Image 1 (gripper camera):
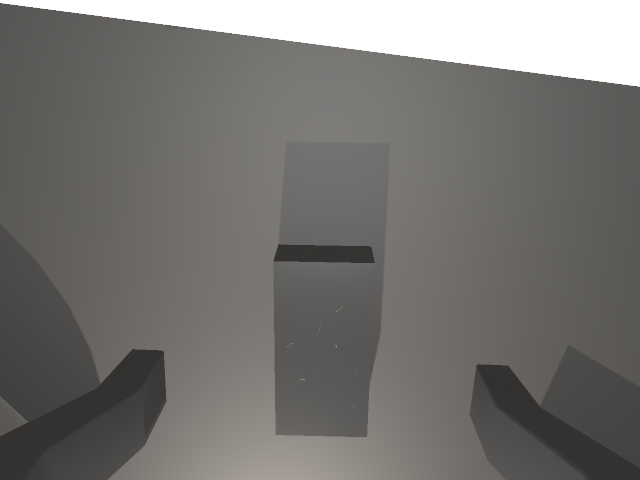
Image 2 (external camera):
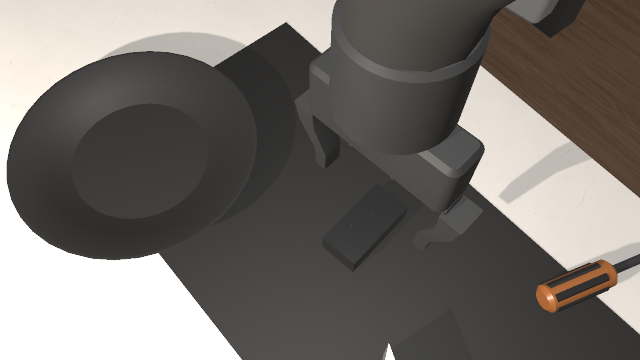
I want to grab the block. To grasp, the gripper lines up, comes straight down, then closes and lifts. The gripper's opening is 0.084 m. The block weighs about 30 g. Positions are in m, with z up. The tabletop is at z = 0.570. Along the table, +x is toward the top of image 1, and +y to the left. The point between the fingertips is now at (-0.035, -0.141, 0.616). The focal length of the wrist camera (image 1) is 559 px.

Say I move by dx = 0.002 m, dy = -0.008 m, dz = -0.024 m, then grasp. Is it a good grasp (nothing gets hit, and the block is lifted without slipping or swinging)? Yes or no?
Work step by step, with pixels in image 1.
Open fingertips: (210, 330) and (479, 341)
Their height above the table: 0.022 m
Way in: clear.
Between the pads: nothing. They close 0.006 m short of it.
Answer: No

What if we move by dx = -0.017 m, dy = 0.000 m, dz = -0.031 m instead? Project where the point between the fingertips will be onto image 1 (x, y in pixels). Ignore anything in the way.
(320, 377)

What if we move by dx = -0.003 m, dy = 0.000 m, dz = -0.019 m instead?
(320, 359)
